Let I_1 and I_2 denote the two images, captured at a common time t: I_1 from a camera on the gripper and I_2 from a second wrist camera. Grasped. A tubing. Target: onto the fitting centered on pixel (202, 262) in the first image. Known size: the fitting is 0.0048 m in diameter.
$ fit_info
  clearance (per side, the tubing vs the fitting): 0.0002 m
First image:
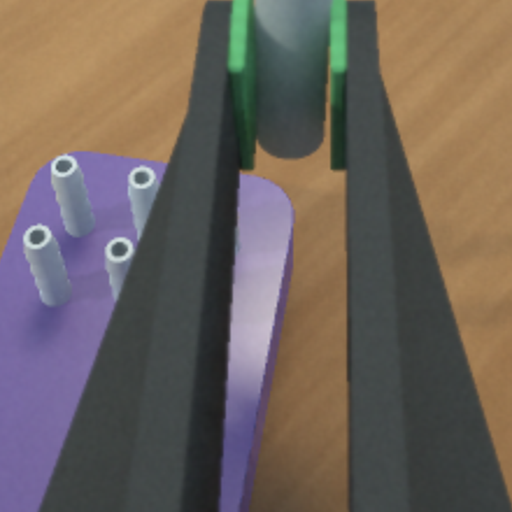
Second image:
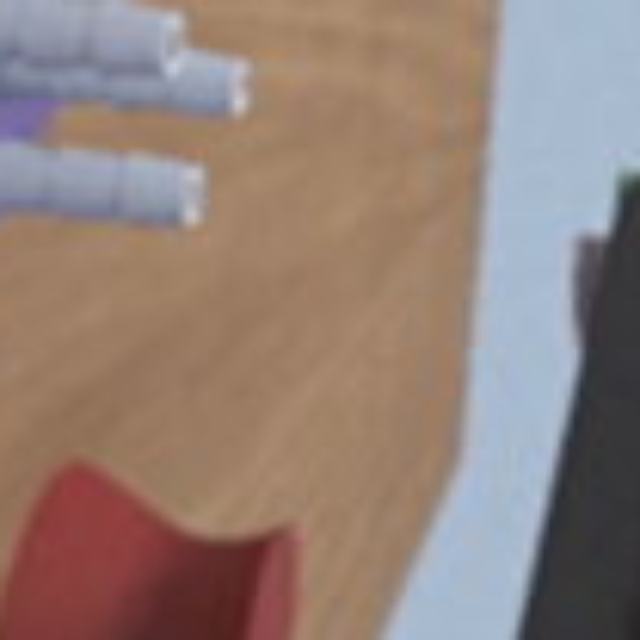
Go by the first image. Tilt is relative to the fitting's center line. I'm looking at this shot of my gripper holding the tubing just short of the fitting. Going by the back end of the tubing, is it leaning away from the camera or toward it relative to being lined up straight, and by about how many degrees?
Away from the camera, 7.3°

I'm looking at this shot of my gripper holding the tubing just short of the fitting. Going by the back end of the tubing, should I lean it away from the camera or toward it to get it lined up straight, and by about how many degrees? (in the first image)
Toward the camera, 7.3°

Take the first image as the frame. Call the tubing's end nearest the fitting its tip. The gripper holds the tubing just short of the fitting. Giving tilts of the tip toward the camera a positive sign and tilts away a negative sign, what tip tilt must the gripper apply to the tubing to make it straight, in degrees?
-7.3°

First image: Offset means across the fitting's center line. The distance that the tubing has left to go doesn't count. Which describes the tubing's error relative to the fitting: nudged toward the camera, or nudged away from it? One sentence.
It's nudged away from the camera.

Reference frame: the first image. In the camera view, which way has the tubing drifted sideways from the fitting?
To the right

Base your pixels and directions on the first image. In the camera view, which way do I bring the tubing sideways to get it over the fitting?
To the left

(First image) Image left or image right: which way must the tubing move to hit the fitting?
Image left
